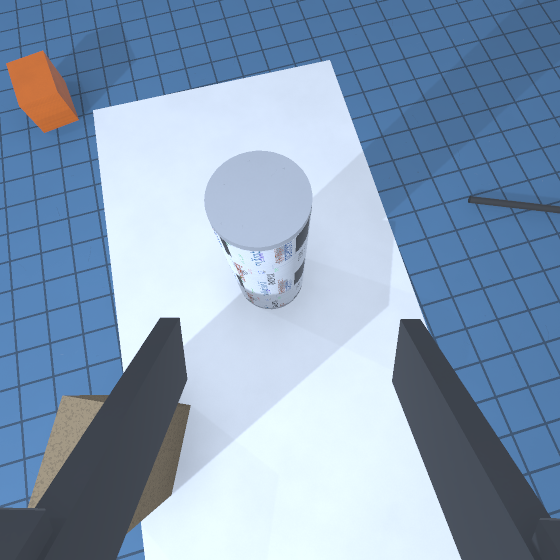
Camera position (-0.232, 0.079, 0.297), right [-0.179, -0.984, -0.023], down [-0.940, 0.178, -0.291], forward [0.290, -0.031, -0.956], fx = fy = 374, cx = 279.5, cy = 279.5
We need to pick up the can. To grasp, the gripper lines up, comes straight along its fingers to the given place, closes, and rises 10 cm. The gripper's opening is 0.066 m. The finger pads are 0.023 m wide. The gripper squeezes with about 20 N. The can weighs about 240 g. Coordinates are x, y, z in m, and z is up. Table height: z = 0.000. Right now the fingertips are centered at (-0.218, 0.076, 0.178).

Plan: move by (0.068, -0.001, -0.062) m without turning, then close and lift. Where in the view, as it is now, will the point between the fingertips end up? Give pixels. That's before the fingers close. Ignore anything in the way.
(267, 232)

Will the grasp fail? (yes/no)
no

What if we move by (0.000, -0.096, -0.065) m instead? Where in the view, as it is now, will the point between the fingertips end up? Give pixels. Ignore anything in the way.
(482, 327)

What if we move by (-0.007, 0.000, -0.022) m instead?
(292, 374)

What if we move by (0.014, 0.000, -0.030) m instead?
(282, 323)

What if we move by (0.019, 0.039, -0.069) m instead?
(205, 340)

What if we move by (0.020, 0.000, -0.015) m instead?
(278, 297)

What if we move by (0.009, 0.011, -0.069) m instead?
(264, 350)

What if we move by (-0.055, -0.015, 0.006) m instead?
(386, 544)

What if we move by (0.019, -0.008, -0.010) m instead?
(302, 294)
